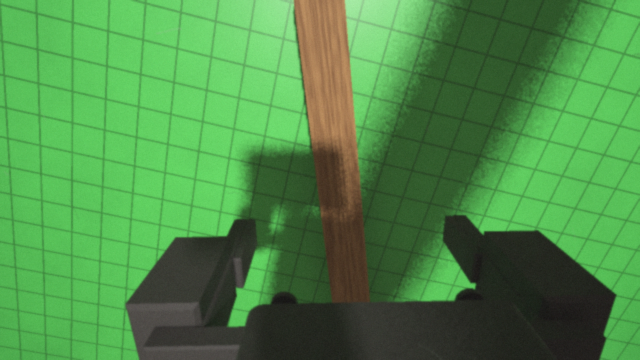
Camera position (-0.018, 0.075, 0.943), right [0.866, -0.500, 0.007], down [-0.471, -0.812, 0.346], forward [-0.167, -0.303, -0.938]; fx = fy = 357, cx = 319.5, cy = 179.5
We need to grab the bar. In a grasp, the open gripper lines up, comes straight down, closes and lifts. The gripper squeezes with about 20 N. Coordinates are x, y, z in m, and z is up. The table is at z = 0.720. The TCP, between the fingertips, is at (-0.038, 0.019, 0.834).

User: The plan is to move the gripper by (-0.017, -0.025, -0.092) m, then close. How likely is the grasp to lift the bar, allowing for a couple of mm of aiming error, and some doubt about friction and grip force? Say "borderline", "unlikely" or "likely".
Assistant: borderline

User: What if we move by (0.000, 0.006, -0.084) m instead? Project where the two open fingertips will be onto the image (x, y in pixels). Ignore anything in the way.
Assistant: (274, 150) and (389, 148)
